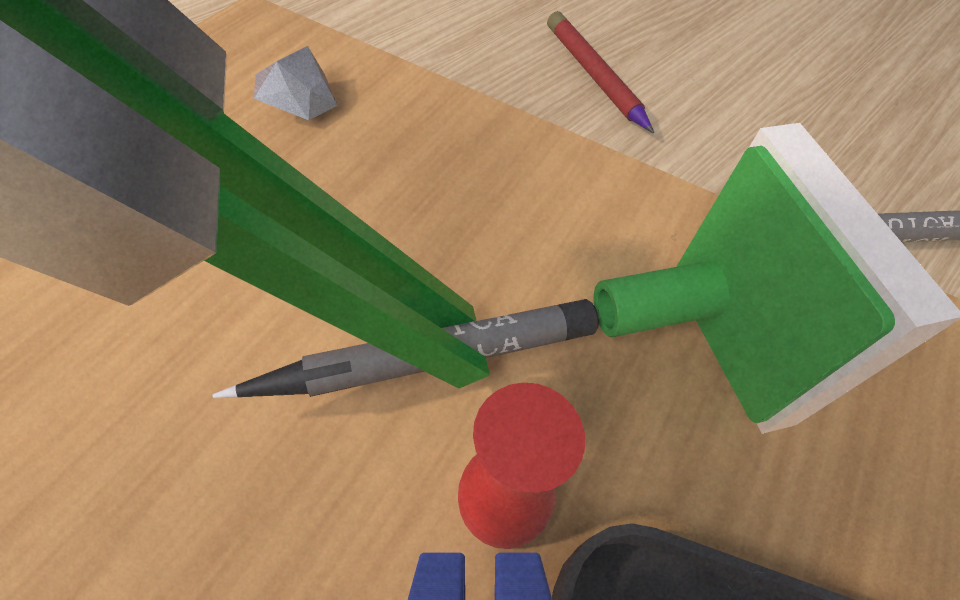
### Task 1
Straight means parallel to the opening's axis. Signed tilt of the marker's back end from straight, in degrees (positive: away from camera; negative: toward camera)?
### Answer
-3°

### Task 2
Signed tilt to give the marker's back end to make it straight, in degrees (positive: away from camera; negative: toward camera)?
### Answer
+3°

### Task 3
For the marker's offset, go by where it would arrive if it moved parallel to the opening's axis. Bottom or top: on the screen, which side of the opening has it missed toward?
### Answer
bottom

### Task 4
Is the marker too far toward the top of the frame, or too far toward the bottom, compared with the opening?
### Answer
Too far toward the bottom

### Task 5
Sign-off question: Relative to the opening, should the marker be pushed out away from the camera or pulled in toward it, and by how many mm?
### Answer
In toward the camera, 4 mm

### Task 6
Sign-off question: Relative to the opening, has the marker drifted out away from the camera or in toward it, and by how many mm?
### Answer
Out away from the camera, 4 mm
